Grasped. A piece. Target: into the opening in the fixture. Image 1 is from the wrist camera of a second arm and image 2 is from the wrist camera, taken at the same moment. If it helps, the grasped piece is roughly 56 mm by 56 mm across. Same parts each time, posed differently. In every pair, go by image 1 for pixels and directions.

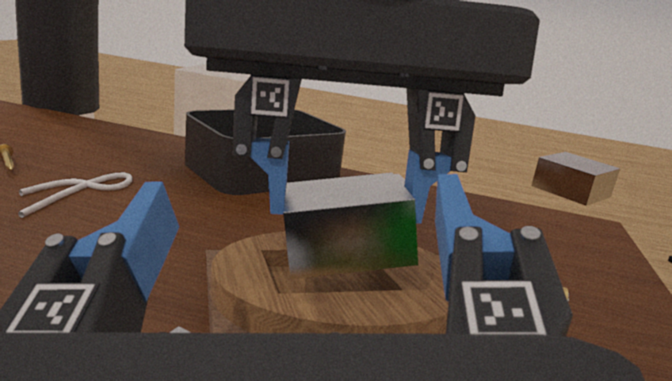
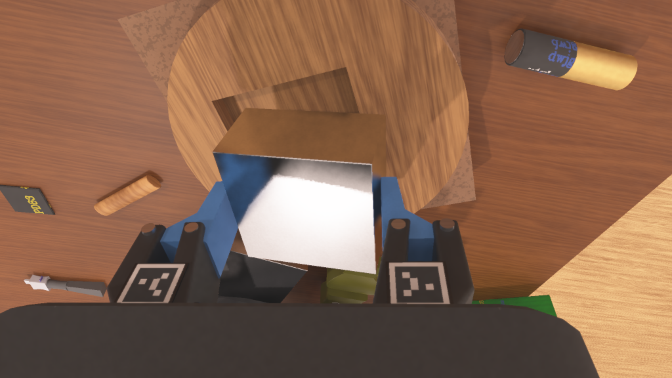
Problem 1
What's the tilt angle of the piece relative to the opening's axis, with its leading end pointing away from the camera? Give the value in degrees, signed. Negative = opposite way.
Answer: 3

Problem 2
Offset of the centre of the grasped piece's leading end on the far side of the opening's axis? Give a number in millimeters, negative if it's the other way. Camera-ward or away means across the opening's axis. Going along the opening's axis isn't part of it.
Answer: -4.0

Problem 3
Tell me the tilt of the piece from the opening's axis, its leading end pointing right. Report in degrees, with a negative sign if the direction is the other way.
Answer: 10

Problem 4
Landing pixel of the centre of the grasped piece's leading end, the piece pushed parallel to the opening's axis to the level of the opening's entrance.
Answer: (347, 273)

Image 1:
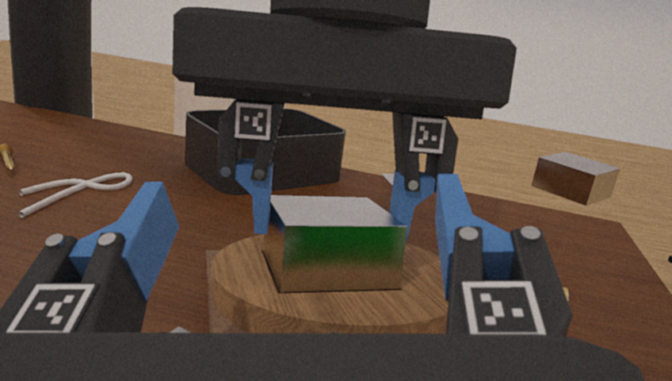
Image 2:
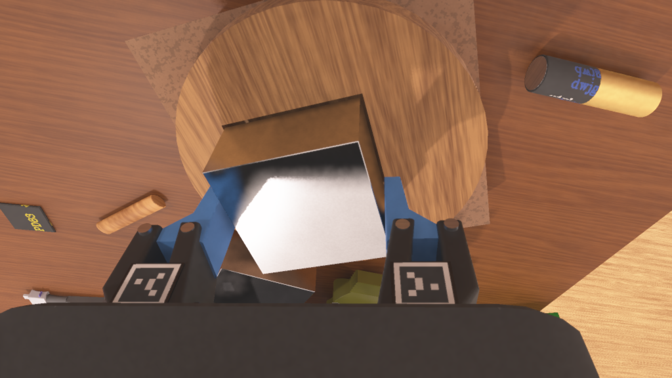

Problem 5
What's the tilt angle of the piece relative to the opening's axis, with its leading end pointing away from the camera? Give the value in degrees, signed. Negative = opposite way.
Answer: 0

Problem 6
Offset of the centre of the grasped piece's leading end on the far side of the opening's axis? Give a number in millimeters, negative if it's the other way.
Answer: 0.0

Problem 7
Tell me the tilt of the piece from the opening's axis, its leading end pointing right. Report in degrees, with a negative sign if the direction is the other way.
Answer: 0

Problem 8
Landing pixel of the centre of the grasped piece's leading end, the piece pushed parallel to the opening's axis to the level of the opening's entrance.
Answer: (326, 268)

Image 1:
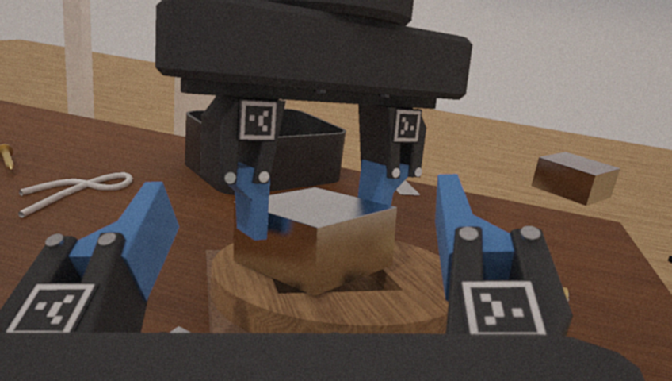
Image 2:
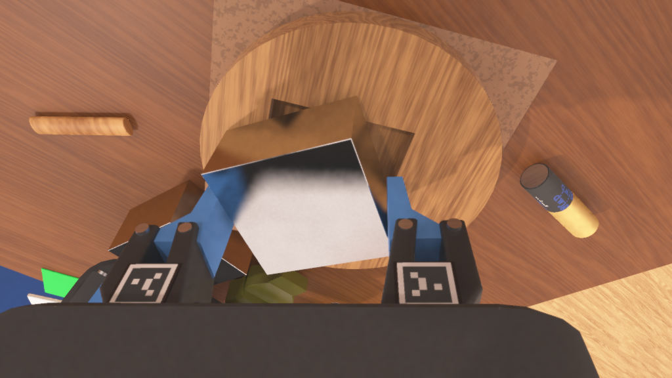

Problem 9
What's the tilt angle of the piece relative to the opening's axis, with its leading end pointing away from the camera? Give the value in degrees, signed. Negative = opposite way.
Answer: 1

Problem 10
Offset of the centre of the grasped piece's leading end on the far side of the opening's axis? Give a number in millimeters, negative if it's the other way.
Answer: -0.1

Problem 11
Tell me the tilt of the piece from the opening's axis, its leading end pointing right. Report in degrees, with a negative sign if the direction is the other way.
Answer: 2

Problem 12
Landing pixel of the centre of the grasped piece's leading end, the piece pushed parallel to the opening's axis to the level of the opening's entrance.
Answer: (313, 267)

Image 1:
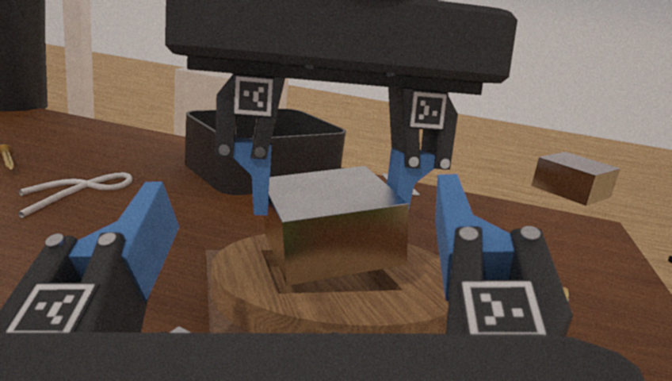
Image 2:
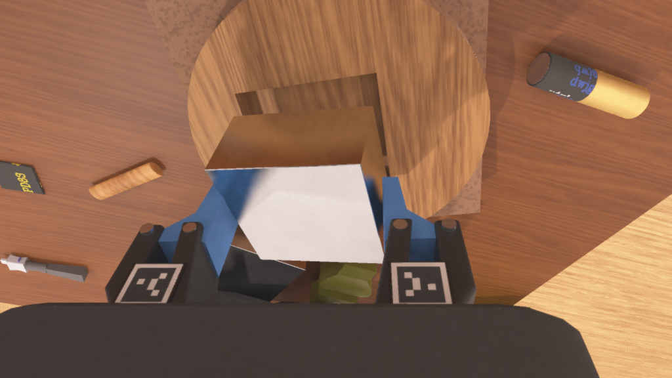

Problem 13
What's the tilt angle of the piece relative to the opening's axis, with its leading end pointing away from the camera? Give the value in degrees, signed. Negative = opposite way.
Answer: 9

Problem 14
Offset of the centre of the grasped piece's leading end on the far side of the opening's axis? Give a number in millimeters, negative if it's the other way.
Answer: -2.2

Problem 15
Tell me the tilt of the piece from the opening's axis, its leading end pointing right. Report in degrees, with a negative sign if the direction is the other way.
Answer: 6

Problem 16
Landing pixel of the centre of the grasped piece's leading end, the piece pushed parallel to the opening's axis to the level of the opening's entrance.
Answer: (329, 270)

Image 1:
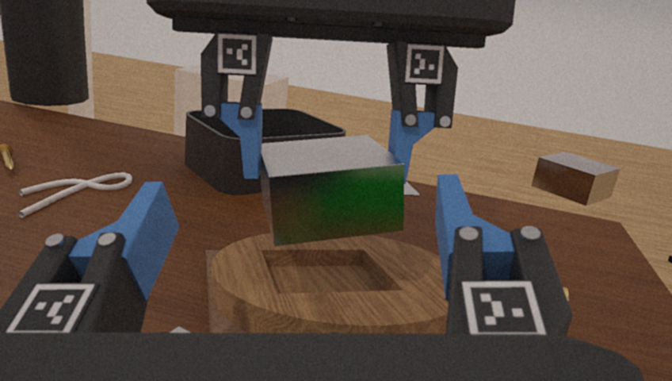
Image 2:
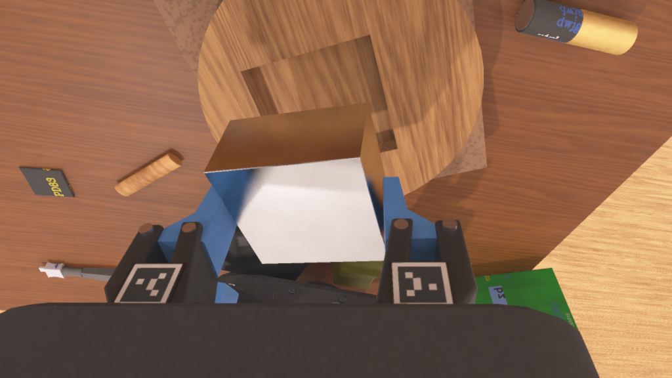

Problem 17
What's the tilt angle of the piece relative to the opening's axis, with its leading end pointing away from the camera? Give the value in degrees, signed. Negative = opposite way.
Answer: 7

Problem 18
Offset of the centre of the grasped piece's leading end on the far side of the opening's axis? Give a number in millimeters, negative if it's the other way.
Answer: -8.8

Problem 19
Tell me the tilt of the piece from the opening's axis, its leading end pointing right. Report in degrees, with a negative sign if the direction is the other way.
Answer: 7

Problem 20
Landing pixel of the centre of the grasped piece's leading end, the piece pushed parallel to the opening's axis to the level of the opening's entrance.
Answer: (322, 274)
